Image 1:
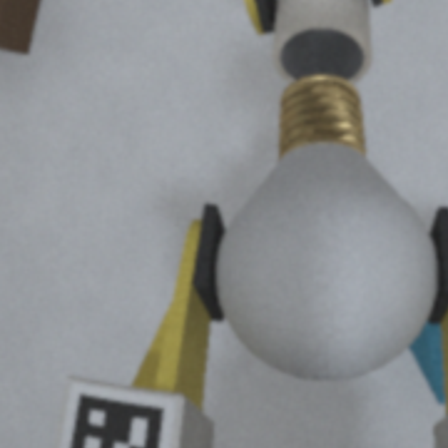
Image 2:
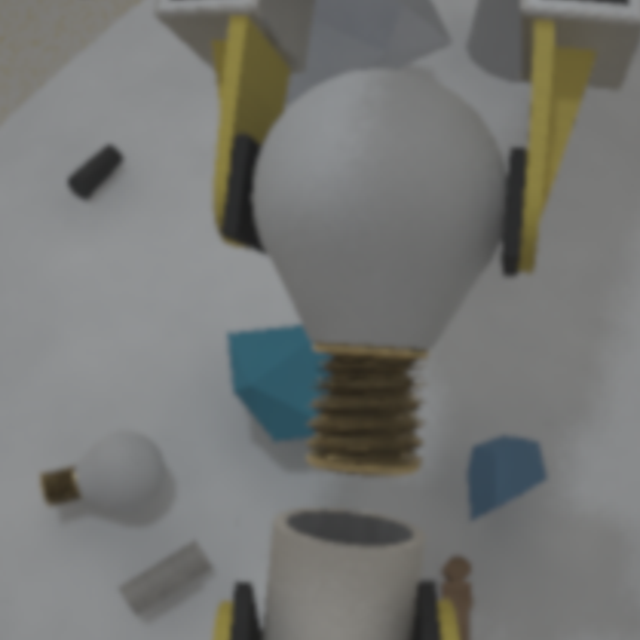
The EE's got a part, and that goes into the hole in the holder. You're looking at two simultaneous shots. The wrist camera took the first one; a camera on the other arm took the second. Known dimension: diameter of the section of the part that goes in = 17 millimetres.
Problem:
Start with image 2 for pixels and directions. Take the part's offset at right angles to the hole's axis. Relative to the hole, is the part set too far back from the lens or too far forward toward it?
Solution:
Too far back from the lens, 4 mm.

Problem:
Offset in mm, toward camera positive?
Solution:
-4 mm

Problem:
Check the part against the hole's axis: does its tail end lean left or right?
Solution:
left

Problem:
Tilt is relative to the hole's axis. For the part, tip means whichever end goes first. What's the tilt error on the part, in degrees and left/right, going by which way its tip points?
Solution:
3° right
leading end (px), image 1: [320, 99]
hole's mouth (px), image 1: [321, 58]
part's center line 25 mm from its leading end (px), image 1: [324, 206]
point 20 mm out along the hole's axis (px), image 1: [319, 135]
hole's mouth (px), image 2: [349, 527]
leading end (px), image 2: [363, 466]
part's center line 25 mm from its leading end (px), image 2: [375, 288]
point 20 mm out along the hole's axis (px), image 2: [366, 383]
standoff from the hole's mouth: 8 mm
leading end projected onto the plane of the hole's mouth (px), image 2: [356, 521]
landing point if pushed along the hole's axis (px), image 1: [321, 71]
